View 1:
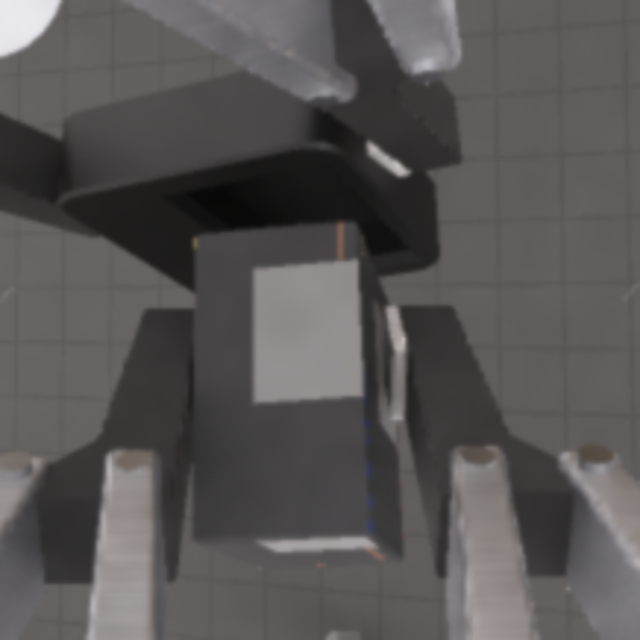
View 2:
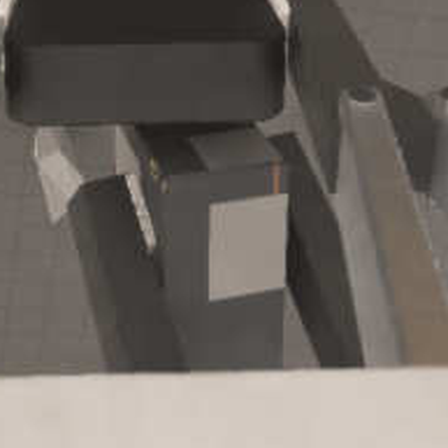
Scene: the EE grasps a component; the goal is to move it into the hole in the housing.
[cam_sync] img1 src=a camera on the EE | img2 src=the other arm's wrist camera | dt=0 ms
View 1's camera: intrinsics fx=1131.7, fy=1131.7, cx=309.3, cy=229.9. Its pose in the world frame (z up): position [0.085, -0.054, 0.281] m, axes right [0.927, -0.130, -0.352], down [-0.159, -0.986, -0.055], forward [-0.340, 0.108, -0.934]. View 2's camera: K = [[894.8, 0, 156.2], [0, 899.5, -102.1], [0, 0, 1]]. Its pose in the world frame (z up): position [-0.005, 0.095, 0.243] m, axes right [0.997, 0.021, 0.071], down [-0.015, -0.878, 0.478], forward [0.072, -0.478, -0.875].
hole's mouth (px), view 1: [301, 231]
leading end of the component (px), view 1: [301, 270]
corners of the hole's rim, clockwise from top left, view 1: [177, 198], [320, 169], [410, 259], [286, 280]
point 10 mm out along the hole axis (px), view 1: [302, 282]
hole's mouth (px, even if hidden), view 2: [178, 63]
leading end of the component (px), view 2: [193, 120]
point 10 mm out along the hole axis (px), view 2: [178, 105]
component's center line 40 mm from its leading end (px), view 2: [191, 285]
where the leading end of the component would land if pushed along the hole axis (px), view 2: [193, 74]
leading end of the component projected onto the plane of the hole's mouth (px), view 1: [300, 215]

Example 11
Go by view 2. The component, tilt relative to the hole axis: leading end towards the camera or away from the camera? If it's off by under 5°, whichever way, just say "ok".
ok

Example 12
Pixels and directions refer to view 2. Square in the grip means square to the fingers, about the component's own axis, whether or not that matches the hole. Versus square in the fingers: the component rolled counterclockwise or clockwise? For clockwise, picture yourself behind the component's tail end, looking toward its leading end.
counterclockwise

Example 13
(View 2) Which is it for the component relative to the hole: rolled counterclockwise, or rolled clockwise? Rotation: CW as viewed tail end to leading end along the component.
clockwise

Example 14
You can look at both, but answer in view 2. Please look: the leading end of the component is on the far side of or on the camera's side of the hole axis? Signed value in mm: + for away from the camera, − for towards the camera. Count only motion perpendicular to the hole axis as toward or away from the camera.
-6.4

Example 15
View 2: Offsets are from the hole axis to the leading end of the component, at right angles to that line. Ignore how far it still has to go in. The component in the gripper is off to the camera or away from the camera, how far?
To the camera, 6.4 mm.

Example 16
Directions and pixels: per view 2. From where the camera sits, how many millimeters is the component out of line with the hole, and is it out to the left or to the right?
3.3 mm, to the right

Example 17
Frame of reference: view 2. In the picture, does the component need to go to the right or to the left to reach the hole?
It needs to go to the left.
